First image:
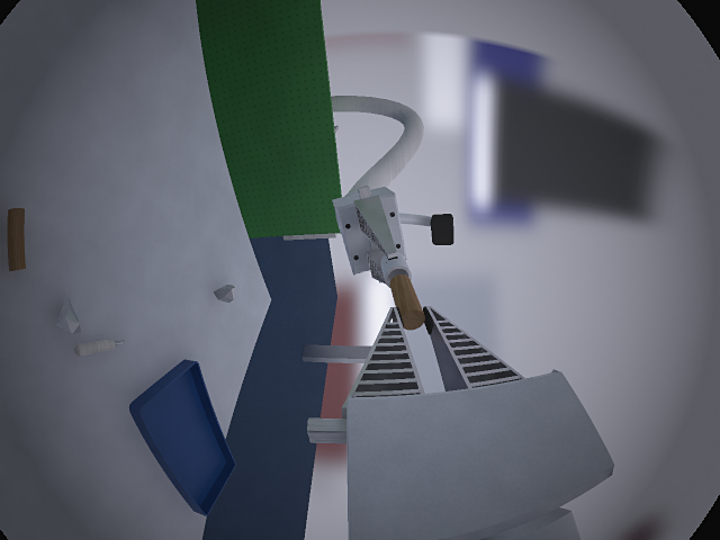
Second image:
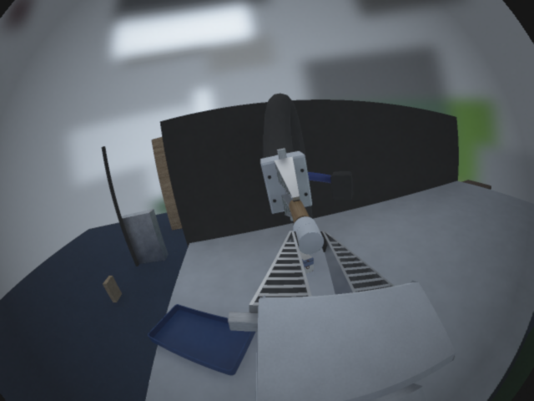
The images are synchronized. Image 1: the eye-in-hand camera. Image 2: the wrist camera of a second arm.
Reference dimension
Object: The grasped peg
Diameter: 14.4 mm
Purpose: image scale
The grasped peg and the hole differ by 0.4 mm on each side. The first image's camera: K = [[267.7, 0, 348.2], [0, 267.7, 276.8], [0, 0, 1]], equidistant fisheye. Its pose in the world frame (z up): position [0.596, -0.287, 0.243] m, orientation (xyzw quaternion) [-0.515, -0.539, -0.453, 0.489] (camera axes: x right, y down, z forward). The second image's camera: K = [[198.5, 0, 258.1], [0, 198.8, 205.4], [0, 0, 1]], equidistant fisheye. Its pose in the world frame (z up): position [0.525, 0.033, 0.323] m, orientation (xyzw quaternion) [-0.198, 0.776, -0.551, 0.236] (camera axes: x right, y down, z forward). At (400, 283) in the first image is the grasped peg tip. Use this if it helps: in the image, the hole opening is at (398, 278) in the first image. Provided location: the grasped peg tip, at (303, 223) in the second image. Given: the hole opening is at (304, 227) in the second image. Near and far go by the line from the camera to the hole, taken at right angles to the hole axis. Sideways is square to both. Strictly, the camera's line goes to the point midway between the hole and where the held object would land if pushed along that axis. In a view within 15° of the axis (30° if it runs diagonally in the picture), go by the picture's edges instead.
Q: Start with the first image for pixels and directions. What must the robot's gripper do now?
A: It's lined up and straight, so slide it straight in.
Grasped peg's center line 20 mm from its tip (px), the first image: (406, 300)
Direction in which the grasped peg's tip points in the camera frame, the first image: [-0.01, -0.50, 0.87]
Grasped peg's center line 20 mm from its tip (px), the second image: (298, 213)
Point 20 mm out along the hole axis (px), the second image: (300, 216)
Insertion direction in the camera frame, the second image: [-0.01, 0.39, -0.92]
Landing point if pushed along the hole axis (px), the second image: (304, 227)
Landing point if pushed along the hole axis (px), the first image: (398, 278)
